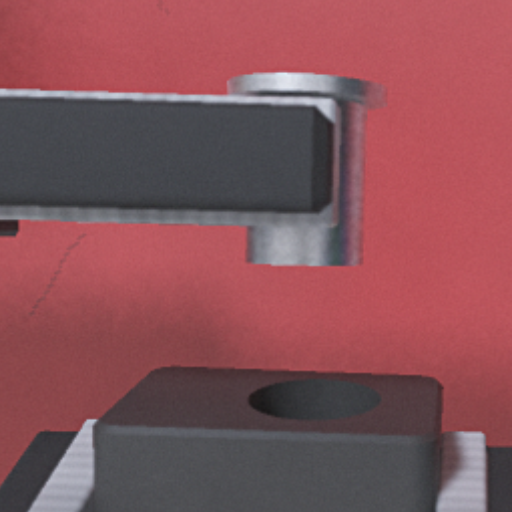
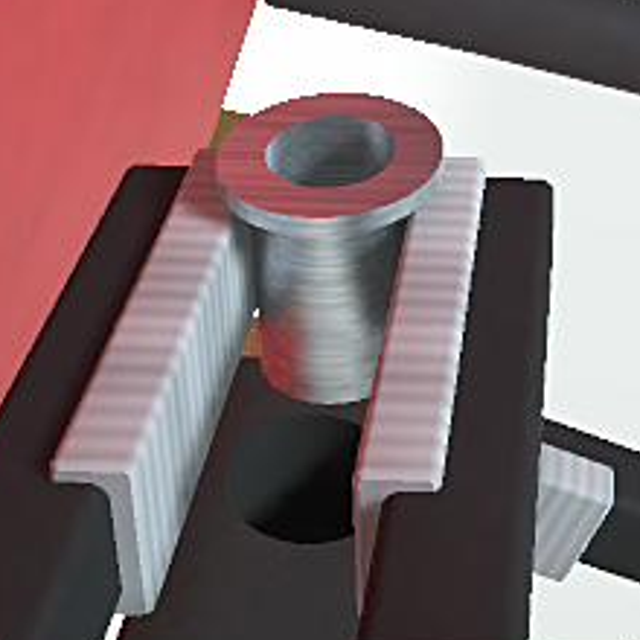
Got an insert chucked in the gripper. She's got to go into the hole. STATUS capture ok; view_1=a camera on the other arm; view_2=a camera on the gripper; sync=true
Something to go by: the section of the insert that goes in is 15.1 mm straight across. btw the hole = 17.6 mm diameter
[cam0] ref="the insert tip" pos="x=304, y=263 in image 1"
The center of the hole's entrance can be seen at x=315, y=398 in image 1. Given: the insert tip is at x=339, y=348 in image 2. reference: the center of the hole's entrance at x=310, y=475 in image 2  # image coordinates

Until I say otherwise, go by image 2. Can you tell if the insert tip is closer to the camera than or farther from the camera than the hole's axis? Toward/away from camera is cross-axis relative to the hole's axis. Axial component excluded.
Closer
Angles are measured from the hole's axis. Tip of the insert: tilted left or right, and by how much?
Right by 9°
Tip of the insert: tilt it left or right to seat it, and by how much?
Left by 9°
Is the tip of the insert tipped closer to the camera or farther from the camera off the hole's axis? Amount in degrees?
0°
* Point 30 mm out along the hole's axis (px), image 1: x=319, y=174
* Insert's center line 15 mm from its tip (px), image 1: x=307, y=148
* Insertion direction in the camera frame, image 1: [-0.05, 0.99, 0.15]
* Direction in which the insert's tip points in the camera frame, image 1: [-0.02, 1.00, 0.00]
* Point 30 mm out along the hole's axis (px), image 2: x=346, y=241
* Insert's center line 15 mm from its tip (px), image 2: x=334, y=222
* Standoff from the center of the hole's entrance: 18.4 mm
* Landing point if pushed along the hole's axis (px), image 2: x=317, y=488
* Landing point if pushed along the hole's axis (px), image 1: x=302, y=400
